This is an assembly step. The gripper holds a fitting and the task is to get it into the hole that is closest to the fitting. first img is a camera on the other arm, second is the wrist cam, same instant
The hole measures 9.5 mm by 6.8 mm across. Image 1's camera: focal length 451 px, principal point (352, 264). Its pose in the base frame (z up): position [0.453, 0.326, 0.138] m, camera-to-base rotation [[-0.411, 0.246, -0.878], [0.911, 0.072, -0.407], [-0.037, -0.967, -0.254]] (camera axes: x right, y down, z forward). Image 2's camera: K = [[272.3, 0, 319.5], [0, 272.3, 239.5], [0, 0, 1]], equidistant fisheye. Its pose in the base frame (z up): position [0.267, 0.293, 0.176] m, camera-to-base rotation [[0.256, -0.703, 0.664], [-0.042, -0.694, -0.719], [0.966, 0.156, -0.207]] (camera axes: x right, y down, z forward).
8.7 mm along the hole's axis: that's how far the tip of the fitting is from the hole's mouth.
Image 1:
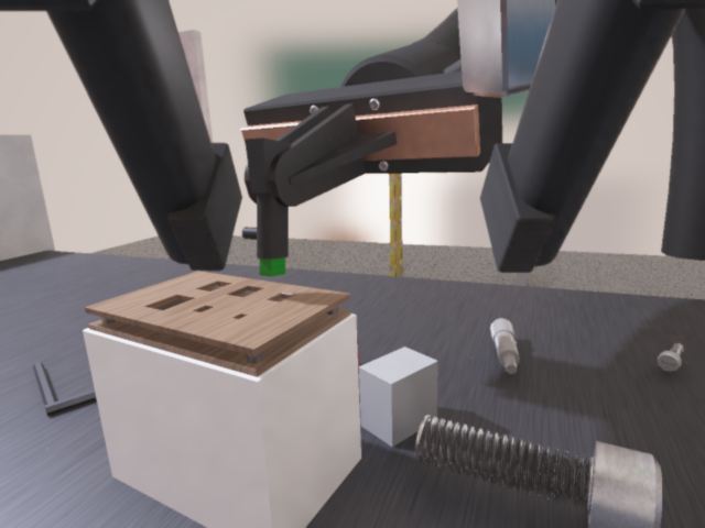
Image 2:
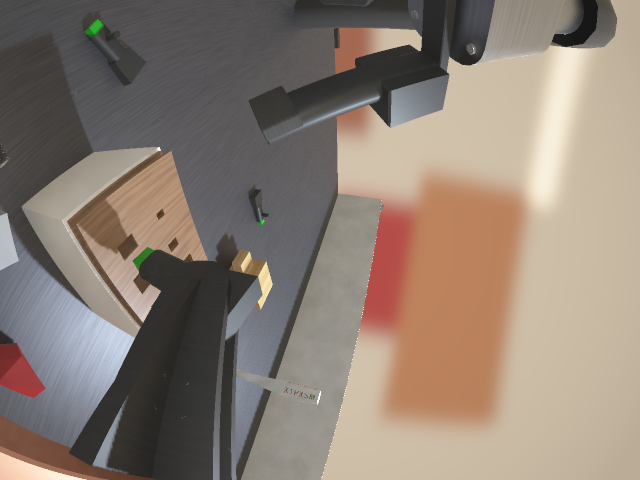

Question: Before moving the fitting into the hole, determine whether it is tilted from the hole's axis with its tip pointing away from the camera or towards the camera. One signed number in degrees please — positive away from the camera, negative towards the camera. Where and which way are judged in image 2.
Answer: 4

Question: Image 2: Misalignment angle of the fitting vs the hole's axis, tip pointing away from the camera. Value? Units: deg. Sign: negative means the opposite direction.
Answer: 4

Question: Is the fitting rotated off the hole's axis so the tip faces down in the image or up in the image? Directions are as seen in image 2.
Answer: Up

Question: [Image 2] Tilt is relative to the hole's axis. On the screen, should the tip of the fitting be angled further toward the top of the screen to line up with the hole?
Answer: No

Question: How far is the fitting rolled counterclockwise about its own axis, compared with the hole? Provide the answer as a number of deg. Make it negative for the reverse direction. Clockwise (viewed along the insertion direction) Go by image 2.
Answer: 0

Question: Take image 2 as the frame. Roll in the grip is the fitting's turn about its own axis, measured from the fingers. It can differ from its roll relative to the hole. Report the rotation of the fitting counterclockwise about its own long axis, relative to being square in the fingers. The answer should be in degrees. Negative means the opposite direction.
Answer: 0

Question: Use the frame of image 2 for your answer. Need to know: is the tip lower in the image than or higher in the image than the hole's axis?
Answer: Lower

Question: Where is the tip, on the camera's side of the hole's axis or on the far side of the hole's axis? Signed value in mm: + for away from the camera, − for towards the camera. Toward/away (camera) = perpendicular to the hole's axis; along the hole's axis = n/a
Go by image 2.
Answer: 2.7

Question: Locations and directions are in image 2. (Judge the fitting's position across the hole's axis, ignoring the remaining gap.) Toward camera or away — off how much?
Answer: 2.7 mm away from the camera.
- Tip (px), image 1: (272, 274)
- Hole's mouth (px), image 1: (280, 297)
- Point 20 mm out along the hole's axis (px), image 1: (276, 249)
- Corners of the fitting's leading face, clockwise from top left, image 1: (259, 275), (273, 273), (285, 274), (271, 276)
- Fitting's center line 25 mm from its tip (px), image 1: (272, 213)
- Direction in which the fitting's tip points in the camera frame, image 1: [-0.02, 0.99, 0.12]
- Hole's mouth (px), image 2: (128, 246)
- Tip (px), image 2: (142, 259)
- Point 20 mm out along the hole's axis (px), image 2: (158, 255)
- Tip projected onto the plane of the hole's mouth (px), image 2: (130, 255)
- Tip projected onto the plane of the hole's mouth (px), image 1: (274, 295)
